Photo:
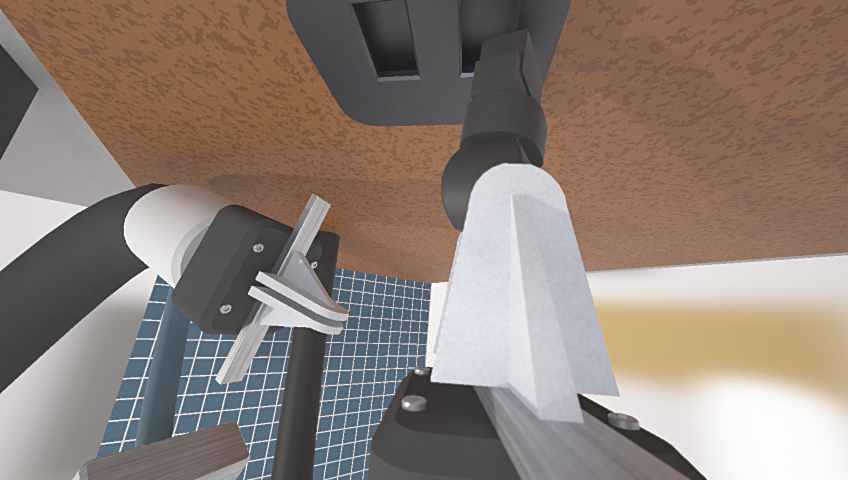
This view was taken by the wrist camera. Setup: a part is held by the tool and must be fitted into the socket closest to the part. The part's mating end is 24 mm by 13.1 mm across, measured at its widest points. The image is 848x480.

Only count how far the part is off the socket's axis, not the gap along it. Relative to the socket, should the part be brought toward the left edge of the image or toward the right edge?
It should be brought toward the left edge.

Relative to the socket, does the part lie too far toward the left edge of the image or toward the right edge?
It lies too far toward the right edge.

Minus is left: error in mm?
9.2 mm

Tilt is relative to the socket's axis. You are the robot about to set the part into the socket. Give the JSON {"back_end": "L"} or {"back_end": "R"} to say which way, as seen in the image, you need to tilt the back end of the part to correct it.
{"back_end": "R"}

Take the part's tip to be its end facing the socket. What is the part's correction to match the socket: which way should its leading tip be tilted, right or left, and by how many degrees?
Left, 7 degrees

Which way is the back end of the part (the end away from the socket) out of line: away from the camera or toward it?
Away from the camera

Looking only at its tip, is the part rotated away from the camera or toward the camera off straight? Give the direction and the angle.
Toward the camera, 9°

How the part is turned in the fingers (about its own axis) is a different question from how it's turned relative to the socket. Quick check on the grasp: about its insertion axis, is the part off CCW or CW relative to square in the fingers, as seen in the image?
CCW

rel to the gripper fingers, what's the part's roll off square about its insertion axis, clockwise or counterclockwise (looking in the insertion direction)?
counterclockwise

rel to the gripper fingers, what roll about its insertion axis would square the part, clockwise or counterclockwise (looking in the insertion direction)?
clockwise

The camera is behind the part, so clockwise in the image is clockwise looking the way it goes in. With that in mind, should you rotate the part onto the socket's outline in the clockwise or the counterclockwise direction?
Rotate it in the clockwise direction.

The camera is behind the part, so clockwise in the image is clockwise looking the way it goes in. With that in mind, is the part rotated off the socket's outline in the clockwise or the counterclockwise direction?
It's rotated off in the counterclockwise direction.
